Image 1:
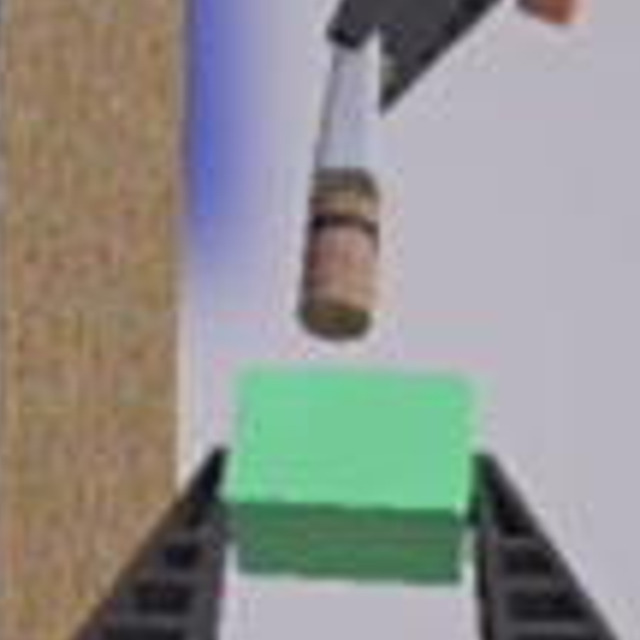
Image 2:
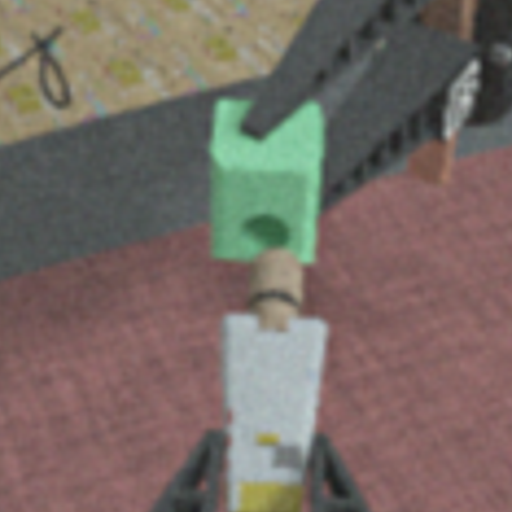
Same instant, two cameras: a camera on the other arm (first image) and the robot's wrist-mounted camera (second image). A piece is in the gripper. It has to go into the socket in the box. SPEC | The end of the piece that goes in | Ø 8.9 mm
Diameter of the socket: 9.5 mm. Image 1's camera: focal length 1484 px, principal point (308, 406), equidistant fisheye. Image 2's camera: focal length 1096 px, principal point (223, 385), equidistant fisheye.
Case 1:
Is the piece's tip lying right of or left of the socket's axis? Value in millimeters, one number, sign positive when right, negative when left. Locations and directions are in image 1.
+0.5

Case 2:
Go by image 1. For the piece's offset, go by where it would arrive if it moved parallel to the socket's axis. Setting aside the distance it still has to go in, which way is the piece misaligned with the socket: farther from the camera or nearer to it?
Nearer

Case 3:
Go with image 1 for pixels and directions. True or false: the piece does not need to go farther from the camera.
False

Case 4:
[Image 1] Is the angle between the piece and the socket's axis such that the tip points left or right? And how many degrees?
0°

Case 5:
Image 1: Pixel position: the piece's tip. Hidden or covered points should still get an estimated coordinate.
(334, 321)

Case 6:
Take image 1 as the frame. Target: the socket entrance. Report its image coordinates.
(322, 400)

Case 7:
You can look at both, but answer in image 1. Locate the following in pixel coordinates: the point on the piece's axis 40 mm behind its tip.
(357, 69)

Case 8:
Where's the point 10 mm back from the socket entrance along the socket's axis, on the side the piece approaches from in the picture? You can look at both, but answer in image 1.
(329, 326)

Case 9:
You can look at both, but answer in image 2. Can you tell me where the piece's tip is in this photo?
(276, 266)

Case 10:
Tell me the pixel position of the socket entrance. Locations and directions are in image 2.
(264, 234)

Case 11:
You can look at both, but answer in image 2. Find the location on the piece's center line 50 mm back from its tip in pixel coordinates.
(264, 507)

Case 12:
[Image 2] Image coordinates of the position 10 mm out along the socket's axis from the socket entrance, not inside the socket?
(262, 272)

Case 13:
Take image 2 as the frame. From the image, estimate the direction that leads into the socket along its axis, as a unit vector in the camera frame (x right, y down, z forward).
[0.07, -0.76, 0.64]

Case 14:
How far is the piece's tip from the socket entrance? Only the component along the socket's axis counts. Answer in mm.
9.1 mm

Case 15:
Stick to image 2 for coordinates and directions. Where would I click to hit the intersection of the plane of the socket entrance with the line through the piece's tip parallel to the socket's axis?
(277, 231)

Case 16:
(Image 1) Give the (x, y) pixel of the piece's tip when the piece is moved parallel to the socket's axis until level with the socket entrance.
(328, 389)

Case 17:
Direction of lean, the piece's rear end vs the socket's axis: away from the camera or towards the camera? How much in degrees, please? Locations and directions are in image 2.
0°

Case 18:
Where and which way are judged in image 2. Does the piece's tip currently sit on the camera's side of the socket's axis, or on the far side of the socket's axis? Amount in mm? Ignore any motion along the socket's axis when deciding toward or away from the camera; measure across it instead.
Camera's side, 0.8 mm

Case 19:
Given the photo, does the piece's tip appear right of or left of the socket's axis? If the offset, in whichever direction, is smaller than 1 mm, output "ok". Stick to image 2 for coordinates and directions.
Right
